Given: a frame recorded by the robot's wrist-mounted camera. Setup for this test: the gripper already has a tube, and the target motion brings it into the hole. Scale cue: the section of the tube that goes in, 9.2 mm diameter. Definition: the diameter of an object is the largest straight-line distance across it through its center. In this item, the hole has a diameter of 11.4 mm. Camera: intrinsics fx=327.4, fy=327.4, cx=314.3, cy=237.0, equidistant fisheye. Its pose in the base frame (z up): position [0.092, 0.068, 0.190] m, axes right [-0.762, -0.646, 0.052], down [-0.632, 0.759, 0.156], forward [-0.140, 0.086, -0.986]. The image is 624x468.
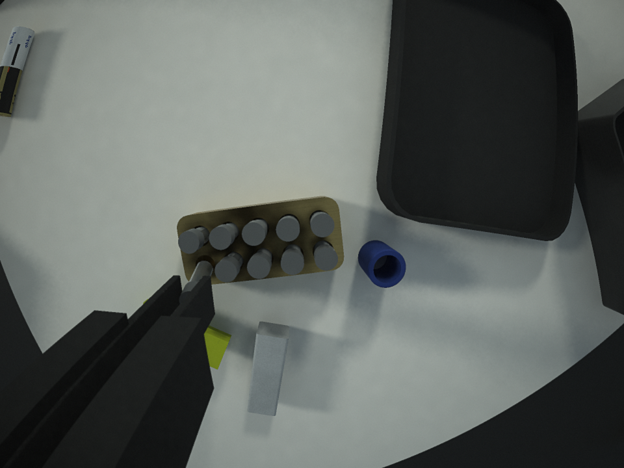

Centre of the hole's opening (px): (205, 265)
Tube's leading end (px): (204, 267)
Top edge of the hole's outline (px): (204, 255)
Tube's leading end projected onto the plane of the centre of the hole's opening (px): (205, 266)
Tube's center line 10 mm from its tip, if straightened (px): (199, 272)
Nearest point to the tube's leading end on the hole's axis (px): (204, 266)

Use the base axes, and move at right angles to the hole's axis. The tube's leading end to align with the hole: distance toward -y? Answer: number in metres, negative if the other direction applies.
+0.0005

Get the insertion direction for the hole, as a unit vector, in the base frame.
[0.00, 0.00, -1.00]

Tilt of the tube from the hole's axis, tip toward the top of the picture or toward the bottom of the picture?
Up

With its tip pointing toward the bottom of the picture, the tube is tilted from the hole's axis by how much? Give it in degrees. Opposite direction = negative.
-11.3

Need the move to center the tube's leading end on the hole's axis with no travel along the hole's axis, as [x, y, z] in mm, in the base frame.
[0.9, -0.5, 0.0]

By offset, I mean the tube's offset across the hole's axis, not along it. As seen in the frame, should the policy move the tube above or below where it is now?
Above

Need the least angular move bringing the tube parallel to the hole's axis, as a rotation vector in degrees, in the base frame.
[6, 10, 0]

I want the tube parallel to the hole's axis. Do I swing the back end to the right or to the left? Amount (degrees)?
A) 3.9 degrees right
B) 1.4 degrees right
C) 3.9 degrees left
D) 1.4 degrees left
C
